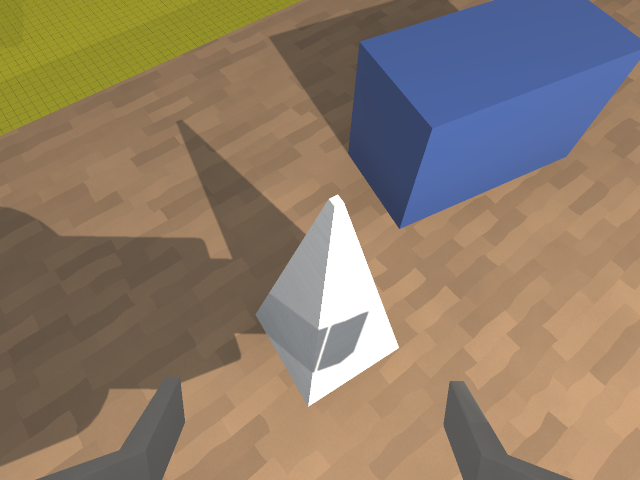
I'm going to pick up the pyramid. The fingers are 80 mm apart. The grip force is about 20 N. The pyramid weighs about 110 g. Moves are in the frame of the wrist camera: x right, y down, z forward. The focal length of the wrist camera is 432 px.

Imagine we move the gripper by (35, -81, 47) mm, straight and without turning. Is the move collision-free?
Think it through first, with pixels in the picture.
Path of the gripper's tip: (314, 402) to (400, 164)
Height above the table: 79 mm to 79 mm
After 91 mm, the body of the gripper hits the pyramid at (334, 206).
Answer: No

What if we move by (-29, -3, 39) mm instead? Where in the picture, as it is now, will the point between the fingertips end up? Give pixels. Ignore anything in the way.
(241, 356)

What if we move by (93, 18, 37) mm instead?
(554, 414)

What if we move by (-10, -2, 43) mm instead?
(290, 356)

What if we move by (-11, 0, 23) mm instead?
(285, 377)

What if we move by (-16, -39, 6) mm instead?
(266, 271)

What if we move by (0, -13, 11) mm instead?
(315, 349)

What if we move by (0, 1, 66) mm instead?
(316, 350)

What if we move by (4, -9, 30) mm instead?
(326, 346)
